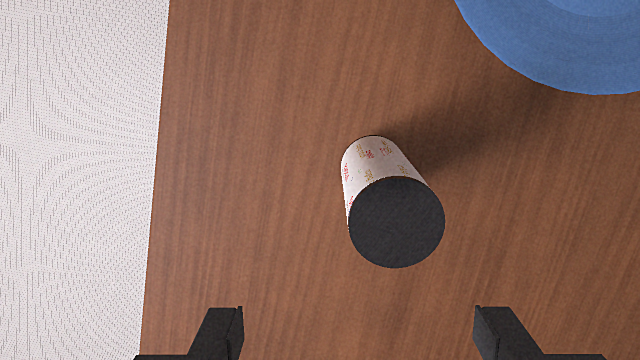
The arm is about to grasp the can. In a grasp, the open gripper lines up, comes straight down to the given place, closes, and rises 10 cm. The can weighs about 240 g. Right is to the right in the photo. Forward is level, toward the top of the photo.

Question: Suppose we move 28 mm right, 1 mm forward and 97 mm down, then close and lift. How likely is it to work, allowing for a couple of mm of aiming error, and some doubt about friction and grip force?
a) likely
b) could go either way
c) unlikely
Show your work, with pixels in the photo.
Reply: Open fingertips: (323, 221) and (466, 220)
Their height above the table: 125 mm
Way in: clear.
The fingers overlap it by 9 mm from their tips.
Width at the pads: 52 mm
Once gripped, the pads press on it head-on.
Weight: about 240 g
Center of mass: (381, 188), 1 mm horizontally from the middle of where it's gripped
The pads can hold that.
Answer: a

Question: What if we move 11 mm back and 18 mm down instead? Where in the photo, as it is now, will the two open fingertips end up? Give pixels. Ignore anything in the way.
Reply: (253, 318) and (455, 317)
